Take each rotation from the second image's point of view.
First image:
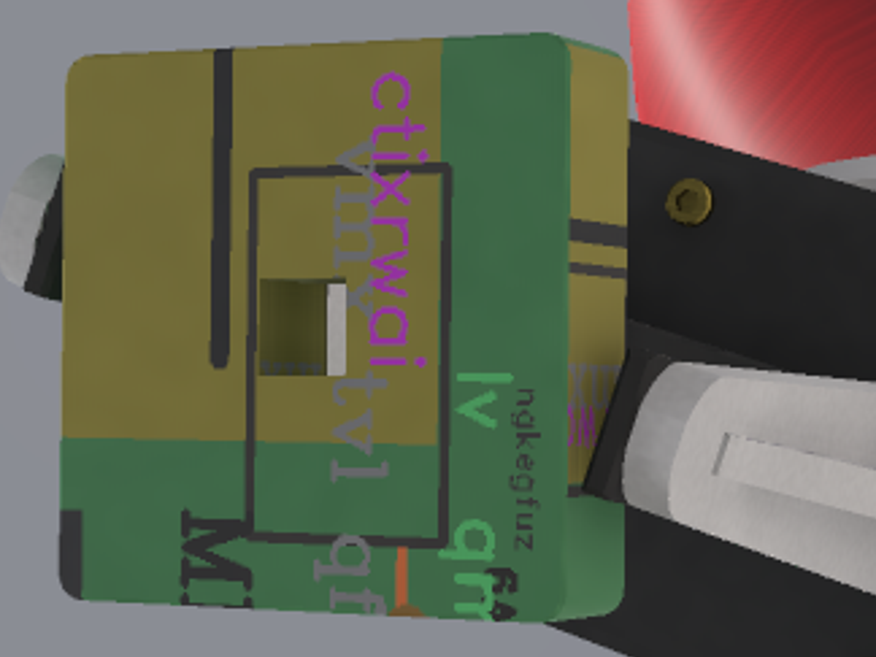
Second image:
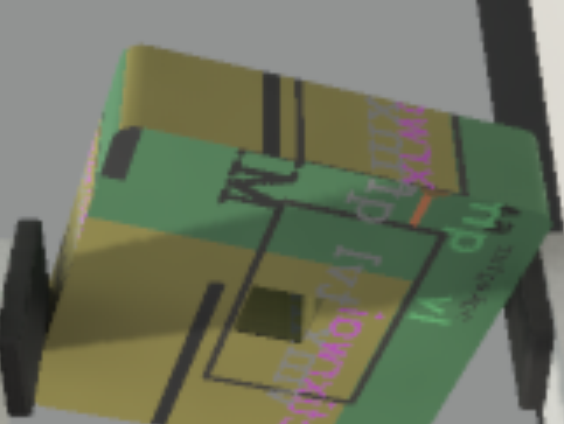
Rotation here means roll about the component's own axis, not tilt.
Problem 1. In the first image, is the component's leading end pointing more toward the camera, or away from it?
Toward
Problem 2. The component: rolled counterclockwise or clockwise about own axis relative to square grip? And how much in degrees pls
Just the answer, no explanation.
Clockwise, 17 degrees
